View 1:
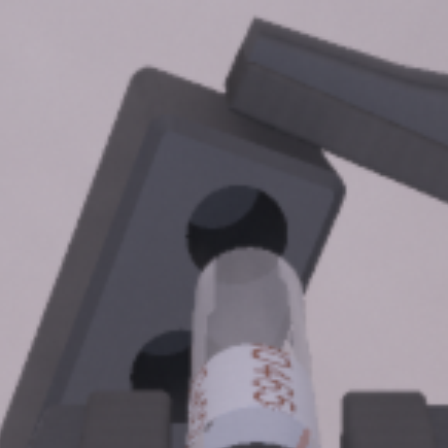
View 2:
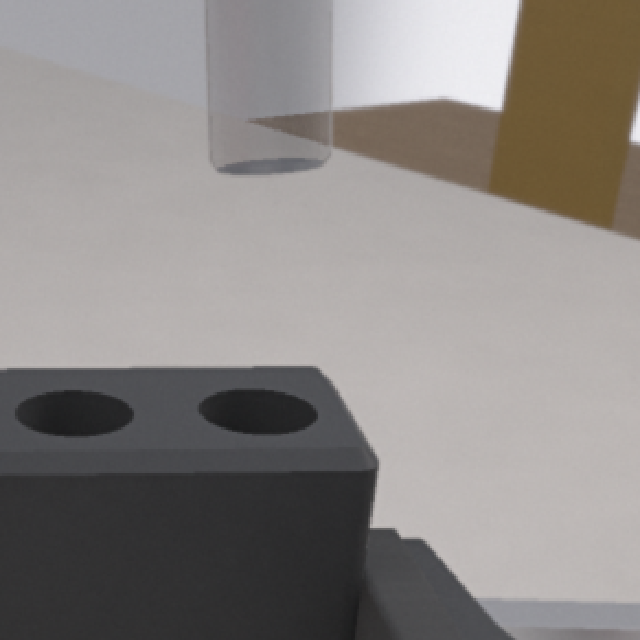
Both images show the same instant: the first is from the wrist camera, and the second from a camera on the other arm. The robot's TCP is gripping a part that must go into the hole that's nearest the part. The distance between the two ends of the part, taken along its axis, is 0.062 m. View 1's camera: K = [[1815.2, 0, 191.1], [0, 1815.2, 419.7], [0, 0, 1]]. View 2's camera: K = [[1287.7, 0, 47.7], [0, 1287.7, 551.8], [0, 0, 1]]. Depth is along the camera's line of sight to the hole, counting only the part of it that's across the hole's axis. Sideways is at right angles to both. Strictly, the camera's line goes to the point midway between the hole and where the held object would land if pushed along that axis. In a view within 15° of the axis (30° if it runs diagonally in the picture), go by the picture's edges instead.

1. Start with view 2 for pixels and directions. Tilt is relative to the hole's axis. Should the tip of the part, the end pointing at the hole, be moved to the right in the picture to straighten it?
No

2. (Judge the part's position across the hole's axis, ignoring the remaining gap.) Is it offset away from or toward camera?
Away

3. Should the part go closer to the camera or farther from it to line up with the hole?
Closer

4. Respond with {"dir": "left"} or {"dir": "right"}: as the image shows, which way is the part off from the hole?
{"dir": "left"}

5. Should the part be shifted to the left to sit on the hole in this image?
No

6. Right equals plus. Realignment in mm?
0.9 mm

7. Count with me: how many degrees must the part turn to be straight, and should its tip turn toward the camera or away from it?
4 degrees, away from the camera.

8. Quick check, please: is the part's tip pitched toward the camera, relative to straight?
Yes
